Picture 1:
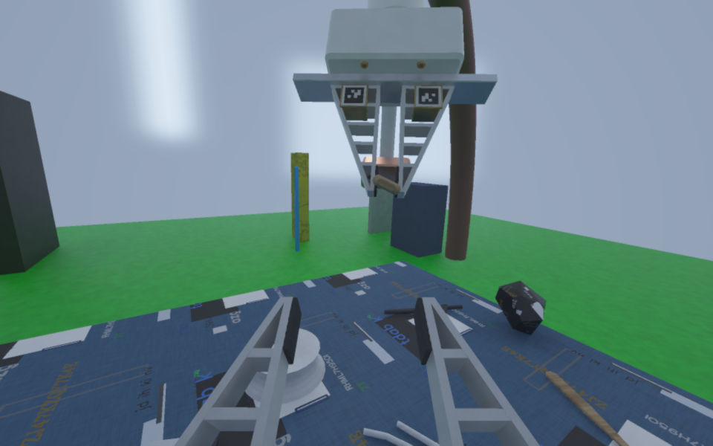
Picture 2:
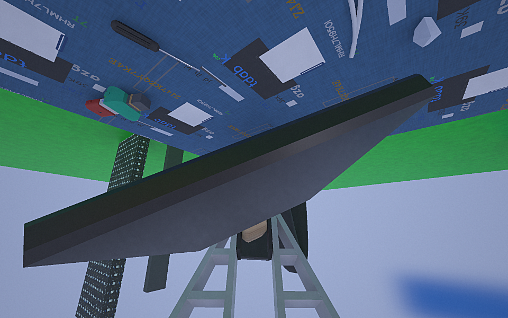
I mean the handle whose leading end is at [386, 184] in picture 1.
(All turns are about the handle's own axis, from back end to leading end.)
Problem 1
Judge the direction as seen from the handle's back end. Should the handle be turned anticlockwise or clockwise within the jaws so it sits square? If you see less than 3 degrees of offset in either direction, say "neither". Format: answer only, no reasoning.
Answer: Clockwise
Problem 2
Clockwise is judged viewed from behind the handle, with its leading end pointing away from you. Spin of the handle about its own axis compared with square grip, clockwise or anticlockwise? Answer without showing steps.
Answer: Anticlockwise
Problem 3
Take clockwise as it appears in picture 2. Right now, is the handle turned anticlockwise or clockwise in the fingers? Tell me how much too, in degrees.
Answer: 24 degrees anticlockwise
